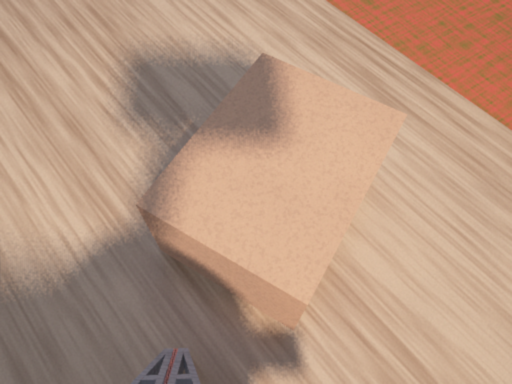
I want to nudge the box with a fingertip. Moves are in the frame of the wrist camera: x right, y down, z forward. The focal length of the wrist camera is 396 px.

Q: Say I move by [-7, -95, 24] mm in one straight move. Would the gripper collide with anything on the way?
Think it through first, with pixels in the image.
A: Path of the gripper's tip: [176, 355] to [170, 123]
Height above the table: 5 mm to 30 mm
After 37 mm, a finger hits the box at [184, 253].
Answer: Yes
